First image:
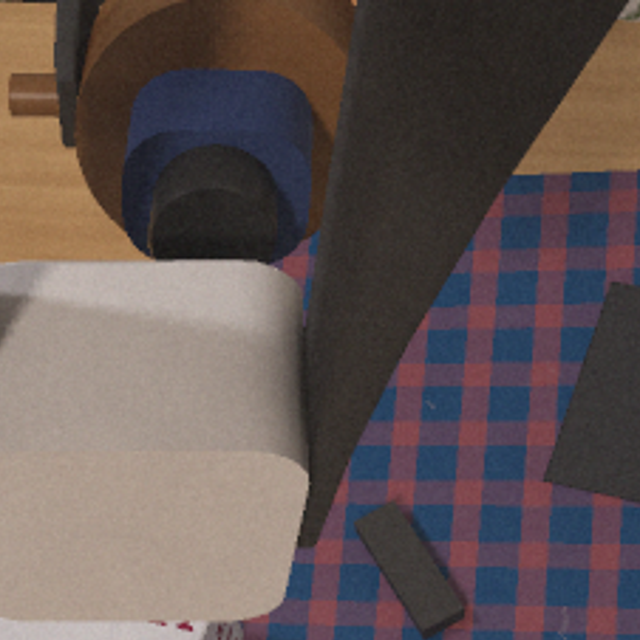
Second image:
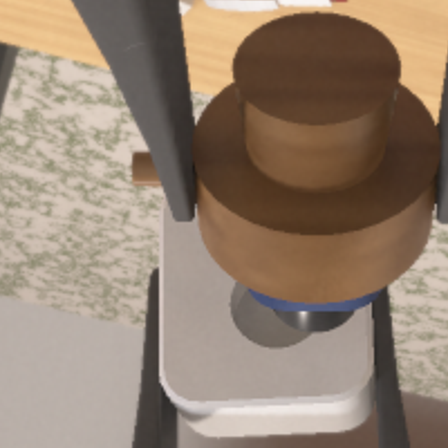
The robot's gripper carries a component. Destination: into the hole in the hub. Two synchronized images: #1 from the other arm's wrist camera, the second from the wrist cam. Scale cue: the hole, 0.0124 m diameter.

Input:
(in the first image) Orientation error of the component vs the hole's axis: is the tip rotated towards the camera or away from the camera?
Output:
Towards

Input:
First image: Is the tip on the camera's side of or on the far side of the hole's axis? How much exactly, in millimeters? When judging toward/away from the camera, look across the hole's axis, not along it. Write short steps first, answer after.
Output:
The first image: tip at x=211, y=242, hole at x=149, y=349
The second image: tip at x=314, y=299, hole at x=277, y=302
Let g be the gap along the axis, d the offset away from the first image's camera, and s the offset to the right in the first image
s ≈ 5.4 mm
In the first image it looks 8.7 mm out along the axis: 0.85 g - 0.53 d + 0.01 s = 8.7
In the second image it looks -0.9 mm out along the axis: 0.33 g + 0.91 d - 0.26 s = -0.9
Solving: g = 8.6 mm, d = -2.6 mm
Answer: Camera's side, 2.6 mm

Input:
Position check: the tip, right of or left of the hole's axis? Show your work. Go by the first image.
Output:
Tip at x=211, y=242, hole at x=149, y=349
Gap along the axis ≈ 8.6 mm
Pushed straight in, it lands at x=213, y=330
Its miss has a component of 64.4 px right
Scale that way ≈ 11.98 px/mm
Offset = 64.4 / 11.98 = 5.4 mm
Answer: Right

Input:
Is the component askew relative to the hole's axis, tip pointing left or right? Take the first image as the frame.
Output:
Left

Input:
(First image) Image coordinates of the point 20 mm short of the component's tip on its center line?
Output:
x=222, y=112

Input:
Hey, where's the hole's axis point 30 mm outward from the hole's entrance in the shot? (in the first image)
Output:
x=148, y=58

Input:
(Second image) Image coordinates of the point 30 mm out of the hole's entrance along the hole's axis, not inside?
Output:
x=251, y=213

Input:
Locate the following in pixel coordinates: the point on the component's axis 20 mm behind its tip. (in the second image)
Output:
x=315, y=185

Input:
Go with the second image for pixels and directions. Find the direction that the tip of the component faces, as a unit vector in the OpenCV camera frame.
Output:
[0.01, 0.61, 0.79]

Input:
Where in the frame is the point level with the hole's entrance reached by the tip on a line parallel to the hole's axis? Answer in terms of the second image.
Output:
x=318, y=320

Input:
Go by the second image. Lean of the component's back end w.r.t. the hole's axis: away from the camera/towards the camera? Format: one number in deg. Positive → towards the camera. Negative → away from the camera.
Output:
-19

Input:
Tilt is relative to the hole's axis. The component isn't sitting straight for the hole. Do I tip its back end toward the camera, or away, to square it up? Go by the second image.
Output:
Toward

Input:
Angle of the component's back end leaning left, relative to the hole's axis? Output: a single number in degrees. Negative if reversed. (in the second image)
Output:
-8

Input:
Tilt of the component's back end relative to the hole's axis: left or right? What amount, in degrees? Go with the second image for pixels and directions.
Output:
Right, 8°
